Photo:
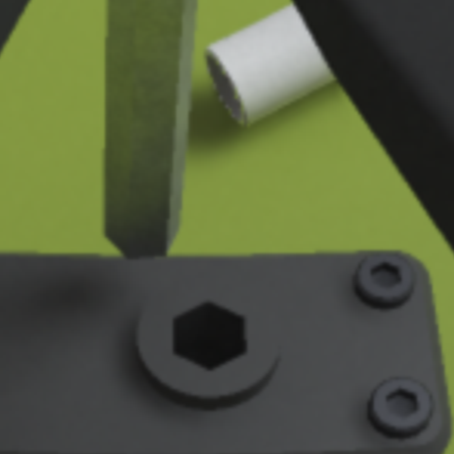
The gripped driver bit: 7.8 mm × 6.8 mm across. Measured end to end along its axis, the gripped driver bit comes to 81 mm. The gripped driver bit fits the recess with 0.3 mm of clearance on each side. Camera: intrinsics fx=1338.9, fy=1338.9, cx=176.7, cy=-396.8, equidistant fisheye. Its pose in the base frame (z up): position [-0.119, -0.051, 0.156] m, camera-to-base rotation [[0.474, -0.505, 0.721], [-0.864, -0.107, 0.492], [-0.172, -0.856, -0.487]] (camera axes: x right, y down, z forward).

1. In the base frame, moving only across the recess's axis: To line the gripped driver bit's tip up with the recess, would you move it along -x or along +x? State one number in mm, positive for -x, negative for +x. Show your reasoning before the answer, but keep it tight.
Move right ≈ 7.0 mm, along [0.46, -0.87, -0.18]
Move to the far side ≈ -8.6 mm, along [0.88, 0.47, 0.00]
x: 7.0 × 0.46 + -8.6 × 0.88 = -4.3 mm
Answer: 4.3
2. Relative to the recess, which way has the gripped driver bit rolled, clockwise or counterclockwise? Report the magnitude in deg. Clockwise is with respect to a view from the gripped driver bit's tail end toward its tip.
21° clockwise
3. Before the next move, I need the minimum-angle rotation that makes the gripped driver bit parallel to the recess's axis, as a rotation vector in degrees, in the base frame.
[-1, -3, 0]
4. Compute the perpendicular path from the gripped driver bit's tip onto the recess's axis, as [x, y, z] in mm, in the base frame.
[-4.4, -10.1, -1.2]
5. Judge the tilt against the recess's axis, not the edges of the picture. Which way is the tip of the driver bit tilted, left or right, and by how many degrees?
Left, 2 degrees
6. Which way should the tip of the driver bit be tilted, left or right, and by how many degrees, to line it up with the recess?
Right, 2 degrees
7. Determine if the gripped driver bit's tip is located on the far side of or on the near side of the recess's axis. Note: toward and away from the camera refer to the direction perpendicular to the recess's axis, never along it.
Far side
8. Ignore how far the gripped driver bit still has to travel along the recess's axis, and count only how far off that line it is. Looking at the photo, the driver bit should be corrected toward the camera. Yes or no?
Yes
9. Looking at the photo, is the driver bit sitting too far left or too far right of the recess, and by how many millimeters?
Too far left, 7.0 mm
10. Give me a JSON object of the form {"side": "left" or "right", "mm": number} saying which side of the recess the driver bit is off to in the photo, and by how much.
{"side": "left", "mm": 7.0}
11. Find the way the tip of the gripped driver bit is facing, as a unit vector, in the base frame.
[-0.14, 0.17, -0.98]
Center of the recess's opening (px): [209, 335]
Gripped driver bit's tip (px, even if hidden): [141, 234]
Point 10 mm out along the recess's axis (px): [212, 285]
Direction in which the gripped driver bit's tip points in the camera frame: [-0.04, 0.89, 0.45]
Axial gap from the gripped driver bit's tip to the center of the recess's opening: 6.1 mm
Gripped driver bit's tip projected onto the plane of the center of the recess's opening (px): [142, 265]
